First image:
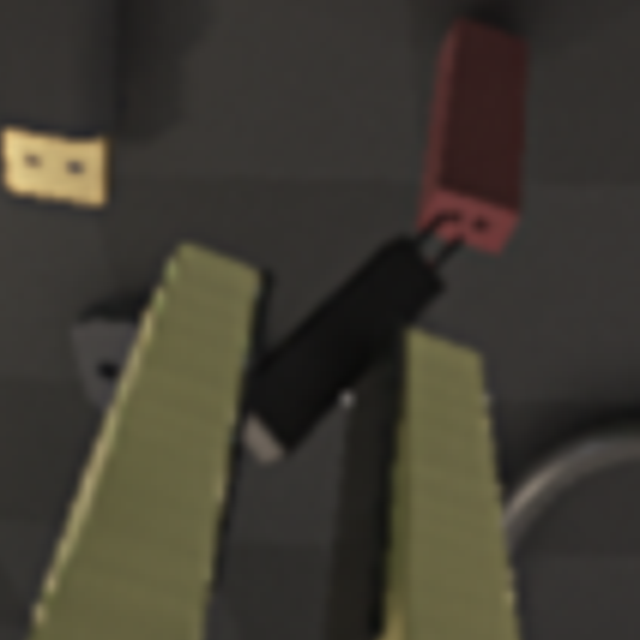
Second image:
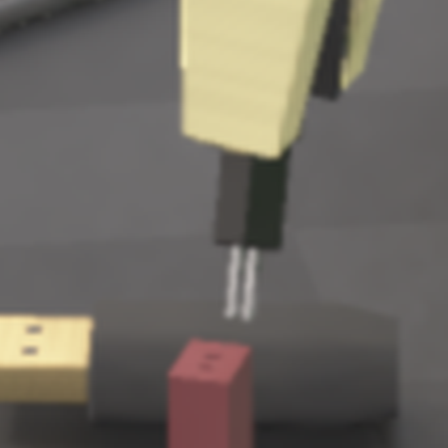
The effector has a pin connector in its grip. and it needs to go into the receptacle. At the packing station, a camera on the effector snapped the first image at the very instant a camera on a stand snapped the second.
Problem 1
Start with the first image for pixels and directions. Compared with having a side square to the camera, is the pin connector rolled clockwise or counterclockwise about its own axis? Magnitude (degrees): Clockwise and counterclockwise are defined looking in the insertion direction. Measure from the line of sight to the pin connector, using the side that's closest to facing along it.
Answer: Unclear from this view: probably between 39.0 degrees clockwise and 19.0 degrees counterclockwise. A closer look or another angle would help.
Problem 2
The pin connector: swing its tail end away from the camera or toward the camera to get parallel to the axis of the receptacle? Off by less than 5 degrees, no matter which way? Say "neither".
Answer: away
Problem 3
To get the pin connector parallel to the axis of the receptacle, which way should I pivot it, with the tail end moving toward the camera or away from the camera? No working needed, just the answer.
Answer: away
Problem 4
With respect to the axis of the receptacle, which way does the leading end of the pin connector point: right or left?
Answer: right
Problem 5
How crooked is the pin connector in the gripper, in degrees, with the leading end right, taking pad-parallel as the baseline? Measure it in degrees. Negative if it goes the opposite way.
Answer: 26.1
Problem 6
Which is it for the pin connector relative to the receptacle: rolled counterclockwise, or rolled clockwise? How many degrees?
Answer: Unclear from this view: probably between 44.0 degrees clockwise and 4.0 degrees clockwise. A closer look or another angle would help.
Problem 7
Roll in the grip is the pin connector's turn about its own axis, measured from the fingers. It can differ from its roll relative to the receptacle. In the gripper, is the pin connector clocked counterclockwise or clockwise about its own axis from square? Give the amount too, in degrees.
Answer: Unclear from this view: somewhere between 43.0 degrees clockwise and 2.0 degrees clockwise. I'd look again from closer, or from another side.
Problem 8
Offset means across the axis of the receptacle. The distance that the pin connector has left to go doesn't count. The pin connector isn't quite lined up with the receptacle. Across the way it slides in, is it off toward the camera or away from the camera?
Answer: toward
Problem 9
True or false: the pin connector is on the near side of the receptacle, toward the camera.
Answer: True
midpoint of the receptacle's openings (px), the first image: (468, 221)
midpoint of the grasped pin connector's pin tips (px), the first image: (452, 226)
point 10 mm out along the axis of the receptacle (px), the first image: (461, 300)
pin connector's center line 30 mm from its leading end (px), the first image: (258, 424)
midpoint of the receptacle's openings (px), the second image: (209, 361)
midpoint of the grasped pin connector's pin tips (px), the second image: (240, 318)
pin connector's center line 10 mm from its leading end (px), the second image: (250, 211)
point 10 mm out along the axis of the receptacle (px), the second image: (208, 262)
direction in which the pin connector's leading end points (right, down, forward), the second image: [-0.11, 0.99, -0.11]
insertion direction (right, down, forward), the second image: [0.05, 0.95, 0.32]
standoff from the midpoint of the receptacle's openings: 3.7 mm
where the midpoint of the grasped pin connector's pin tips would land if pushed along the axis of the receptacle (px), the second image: (240, 354)
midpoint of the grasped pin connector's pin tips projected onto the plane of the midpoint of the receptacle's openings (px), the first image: (455, 198)
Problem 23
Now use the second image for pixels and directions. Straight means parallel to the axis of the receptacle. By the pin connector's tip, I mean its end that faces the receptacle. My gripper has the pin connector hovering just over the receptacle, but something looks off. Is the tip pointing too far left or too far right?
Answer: Too far left.
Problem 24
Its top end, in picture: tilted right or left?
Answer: right
